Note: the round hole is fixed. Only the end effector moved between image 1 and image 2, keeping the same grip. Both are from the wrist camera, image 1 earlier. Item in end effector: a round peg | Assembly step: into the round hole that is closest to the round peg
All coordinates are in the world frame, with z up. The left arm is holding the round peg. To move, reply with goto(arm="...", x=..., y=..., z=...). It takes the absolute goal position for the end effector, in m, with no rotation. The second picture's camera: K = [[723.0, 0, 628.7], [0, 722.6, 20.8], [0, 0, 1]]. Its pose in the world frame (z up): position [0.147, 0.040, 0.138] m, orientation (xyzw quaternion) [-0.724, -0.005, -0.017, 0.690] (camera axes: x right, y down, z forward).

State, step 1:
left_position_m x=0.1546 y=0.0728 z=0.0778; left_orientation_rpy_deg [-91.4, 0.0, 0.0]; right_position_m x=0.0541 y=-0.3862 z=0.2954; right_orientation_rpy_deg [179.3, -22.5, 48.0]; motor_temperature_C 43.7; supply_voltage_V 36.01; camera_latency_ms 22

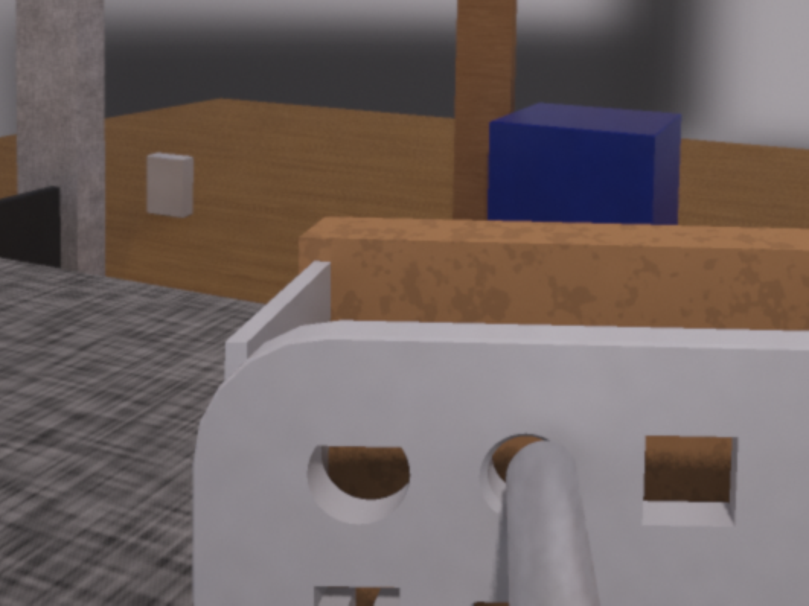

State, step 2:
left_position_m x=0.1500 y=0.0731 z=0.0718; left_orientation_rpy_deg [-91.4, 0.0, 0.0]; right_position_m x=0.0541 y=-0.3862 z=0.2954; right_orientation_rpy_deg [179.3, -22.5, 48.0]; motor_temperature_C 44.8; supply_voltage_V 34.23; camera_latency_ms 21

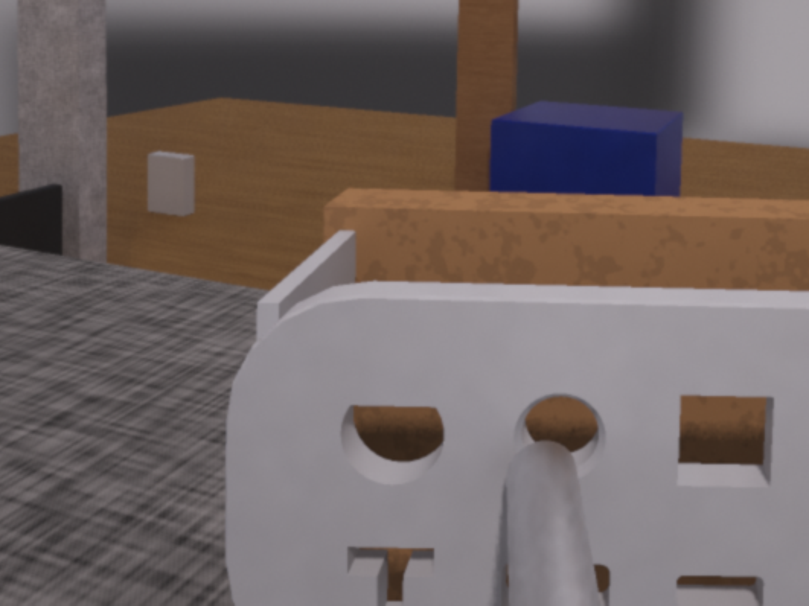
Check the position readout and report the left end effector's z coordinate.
0.0718

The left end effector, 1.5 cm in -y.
goto(arm="left", x=0.1500, y=0.0581, z=0.0718)
